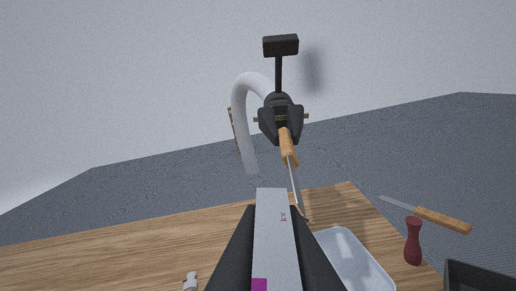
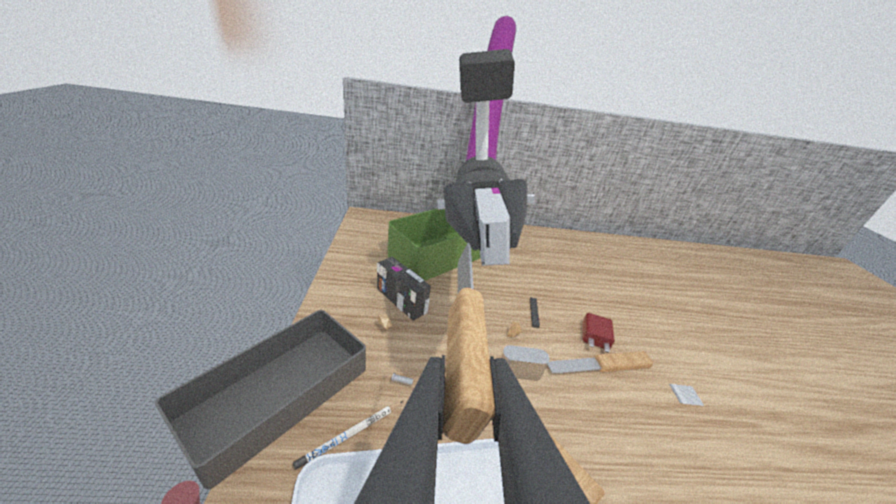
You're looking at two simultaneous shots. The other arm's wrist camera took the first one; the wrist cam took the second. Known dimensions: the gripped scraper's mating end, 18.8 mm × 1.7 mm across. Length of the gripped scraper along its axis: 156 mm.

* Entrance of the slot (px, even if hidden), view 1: (278, 199)
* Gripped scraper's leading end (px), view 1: (301, 210)
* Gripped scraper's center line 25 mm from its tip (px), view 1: (296, 190)
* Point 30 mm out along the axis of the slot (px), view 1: (276, 177)
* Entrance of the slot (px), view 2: (487, 236)
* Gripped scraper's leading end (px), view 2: (463, 251)
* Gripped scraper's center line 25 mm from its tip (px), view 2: (464, 265)
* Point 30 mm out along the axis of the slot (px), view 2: (490, 253)
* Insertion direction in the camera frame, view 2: [0.03, -0.43, 0.90]
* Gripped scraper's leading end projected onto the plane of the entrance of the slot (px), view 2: (463, 250)
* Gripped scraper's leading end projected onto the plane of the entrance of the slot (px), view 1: (301, 211)
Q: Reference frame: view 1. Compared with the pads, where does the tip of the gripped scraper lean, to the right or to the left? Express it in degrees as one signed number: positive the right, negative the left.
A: -0.1
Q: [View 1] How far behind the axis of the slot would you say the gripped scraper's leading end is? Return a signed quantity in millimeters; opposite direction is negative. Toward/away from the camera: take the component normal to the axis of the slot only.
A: 14.5
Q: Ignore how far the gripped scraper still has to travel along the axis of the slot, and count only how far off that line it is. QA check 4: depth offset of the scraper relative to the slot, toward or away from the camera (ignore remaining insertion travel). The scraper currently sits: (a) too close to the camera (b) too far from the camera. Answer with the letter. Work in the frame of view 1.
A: b
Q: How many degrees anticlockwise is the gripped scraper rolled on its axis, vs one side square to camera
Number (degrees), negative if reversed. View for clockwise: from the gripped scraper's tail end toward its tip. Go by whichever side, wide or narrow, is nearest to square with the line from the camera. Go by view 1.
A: -14.6
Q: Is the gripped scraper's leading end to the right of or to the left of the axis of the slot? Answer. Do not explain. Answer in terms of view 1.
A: Right
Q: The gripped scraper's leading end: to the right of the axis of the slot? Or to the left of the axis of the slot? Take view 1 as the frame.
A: Right
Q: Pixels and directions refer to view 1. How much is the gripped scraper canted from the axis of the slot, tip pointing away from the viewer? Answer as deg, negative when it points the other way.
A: 0.5
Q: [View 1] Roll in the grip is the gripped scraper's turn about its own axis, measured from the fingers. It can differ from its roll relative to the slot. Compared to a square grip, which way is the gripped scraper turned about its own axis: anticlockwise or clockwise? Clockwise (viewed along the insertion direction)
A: Clockwise
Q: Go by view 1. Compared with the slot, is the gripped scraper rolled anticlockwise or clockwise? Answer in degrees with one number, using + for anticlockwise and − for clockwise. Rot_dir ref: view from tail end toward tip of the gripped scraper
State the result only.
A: -28.9
